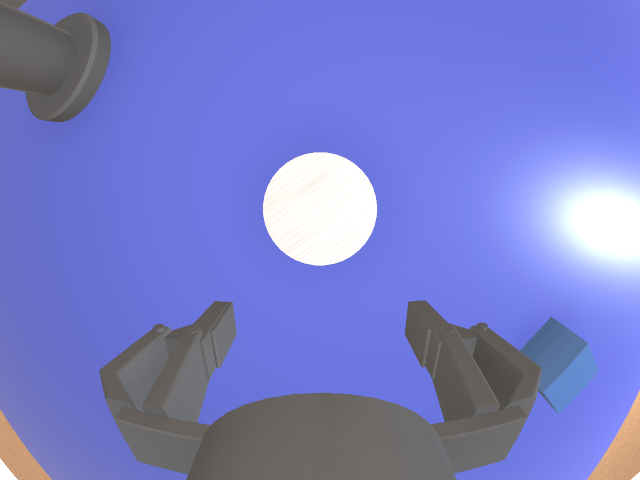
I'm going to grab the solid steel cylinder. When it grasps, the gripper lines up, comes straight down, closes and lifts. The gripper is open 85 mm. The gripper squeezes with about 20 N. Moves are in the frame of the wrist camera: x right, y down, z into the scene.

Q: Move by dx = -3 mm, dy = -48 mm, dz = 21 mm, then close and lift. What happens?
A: It's held firmly, and lifts cleanly.

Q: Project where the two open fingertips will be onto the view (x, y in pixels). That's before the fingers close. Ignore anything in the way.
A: (239, 223) and (393, 223)

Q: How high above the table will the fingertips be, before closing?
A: 20 mm

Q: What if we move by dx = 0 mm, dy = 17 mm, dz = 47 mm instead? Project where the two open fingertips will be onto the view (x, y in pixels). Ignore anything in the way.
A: (255, 326) and (385, 325)

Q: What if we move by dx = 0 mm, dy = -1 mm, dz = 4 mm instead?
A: (237, 315) and (405, 314)

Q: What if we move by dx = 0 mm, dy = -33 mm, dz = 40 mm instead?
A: (251, 249) and (389, 249)

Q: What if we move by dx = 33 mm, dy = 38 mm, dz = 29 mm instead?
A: (305, 367) and (439, 360)
